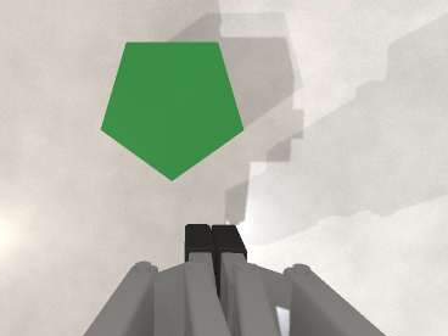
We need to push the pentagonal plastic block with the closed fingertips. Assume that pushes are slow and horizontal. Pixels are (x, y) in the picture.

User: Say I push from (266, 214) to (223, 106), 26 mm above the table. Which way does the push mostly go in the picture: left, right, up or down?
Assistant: up

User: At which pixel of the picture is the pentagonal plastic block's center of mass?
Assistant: (173, 107)

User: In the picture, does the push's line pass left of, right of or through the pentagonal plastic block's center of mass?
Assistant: Right of it

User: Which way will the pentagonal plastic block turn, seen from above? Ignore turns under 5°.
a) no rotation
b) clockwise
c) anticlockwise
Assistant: c
